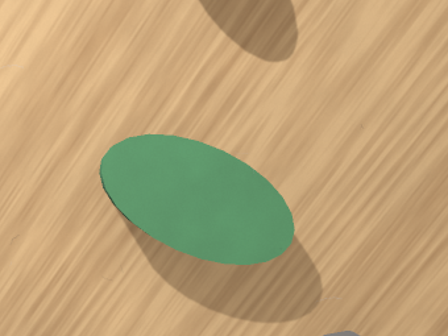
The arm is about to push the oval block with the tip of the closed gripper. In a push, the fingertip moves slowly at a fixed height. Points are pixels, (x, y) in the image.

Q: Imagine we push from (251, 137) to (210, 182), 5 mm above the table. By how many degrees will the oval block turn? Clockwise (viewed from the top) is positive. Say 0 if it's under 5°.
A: 0
